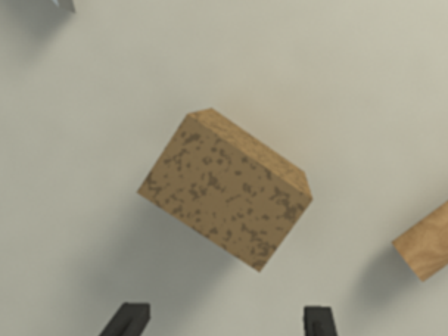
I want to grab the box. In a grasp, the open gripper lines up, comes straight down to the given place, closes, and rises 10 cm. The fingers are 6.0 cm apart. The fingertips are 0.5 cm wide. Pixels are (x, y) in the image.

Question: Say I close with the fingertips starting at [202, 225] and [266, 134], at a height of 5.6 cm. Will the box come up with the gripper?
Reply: Yes
